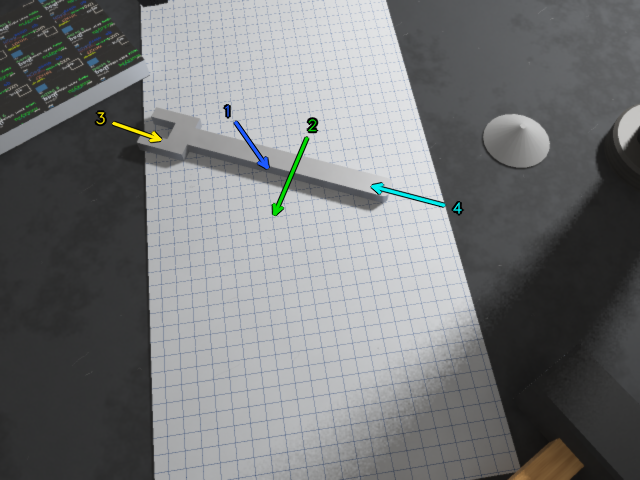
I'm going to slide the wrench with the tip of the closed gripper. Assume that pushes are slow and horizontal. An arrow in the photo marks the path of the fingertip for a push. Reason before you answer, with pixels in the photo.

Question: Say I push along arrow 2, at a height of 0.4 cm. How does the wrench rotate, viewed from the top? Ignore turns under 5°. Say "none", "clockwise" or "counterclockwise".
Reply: Center of mass: (254, 156)
Path: (306, 138) to (274, 213)
Looking along the push, its line passes 3.7 cm left of the center of mass.
Pushing on the left turns it clockwise.
Answer: clockwise
